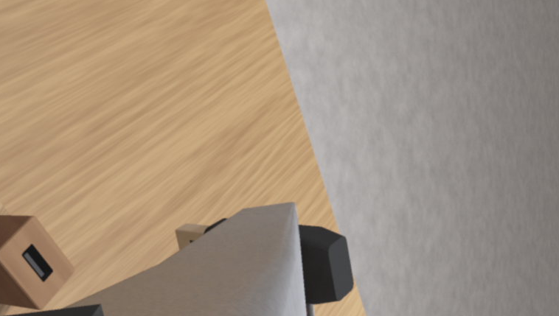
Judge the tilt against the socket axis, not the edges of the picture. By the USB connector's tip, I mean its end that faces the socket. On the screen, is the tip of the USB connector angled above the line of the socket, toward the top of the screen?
Yes
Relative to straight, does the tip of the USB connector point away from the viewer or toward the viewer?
away
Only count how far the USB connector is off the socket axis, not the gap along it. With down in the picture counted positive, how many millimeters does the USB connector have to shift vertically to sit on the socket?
7.2 mm
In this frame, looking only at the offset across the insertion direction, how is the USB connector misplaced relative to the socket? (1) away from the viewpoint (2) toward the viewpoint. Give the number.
2
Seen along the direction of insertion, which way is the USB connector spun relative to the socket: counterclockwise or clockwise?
It's spun clockwise.
